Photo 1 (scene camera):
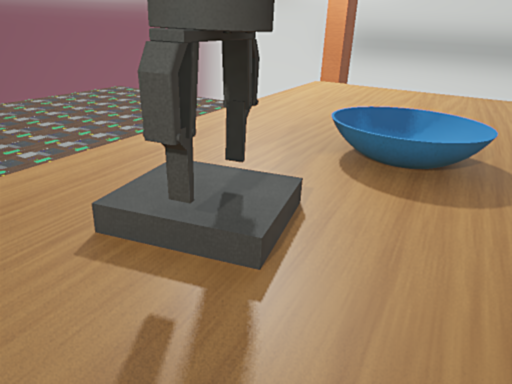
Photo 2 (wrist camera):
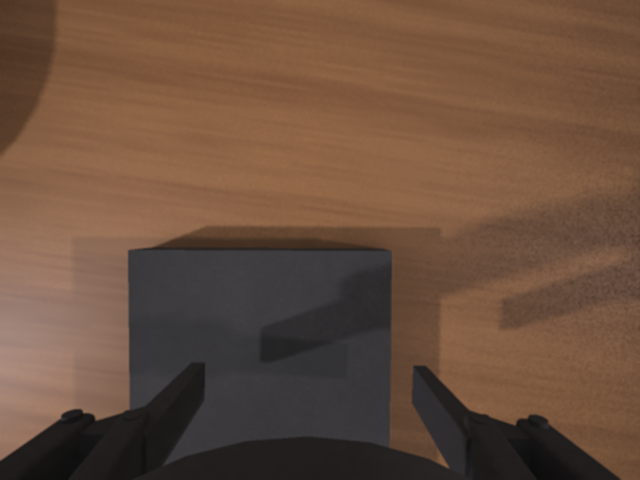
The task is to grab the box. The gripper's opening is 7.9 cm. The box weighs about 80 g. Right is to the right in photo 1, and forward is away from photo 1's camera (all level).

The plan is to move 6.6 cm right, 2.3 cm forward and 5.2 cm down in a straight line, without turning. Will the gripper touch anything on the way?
Yes.
